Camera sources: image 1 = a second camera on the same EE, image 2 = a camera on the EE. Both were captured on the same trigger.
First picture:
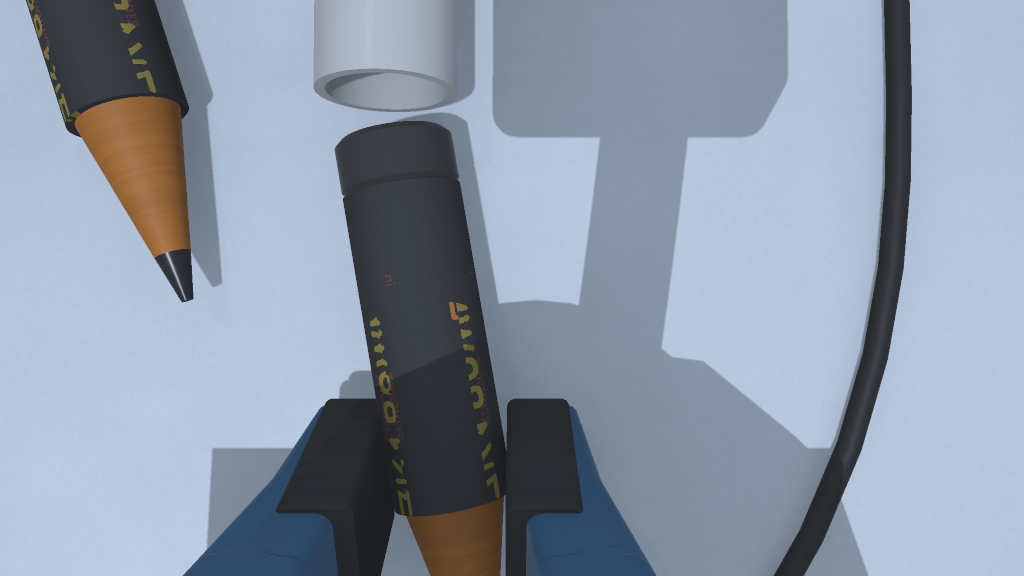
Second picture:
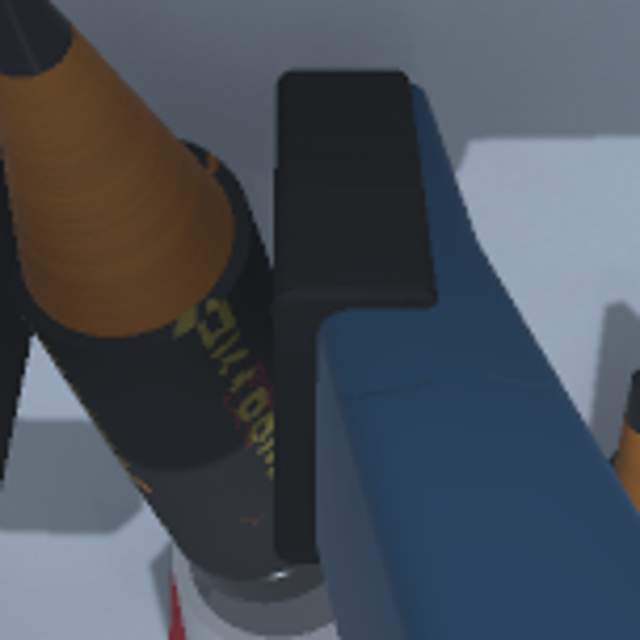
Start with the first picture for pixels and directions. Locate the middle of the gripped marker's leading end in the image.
x=392, y=137

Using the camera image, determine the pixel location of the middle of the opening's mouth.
x=386, y=92

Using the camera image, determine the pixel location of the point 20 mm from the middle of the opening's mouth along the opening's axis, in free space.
x=385, y=219

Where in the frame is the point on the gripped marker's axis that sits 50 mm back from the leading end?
x=445, y=450

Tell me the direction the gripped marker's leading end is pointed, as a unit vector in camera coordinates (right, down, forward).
[-0.17, -0.98, 0.04]

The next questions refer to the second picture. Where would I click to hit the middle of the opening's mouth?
x=279, y=553

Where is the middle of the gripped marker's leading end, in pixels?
x=270, y=521

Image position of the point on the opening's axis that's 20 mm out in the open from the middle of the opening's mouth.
x=277, y=483

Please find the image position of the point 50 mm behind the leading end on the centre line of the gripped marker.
x=149, y=288

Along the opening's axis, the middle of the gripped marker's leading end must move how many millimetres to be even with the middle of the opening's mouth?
6.8 mm

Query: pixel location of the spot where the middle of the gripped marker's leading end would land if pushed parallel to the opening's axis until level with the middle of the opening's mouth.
x=271, y=543

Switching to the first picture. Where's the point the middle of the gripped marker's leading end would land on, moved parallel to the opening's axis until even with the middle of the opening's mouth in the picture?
x=393, y=94

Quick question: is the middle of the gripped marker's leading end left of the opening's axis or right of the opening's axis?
Right

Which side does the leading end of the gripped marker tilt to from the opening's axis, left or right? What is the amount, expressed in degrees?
Left, 10 degrees

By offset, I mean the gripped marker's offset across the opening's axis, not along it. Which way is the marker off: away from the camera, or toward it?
away

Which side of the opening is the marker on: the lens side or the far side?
the far side

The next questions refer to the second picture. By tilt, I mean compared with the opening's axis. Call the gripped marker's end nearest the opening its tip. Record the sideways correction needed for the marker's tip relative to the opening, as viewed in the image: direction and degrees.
Left, 10°

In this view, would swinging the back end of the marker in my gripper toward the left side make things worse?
Yes
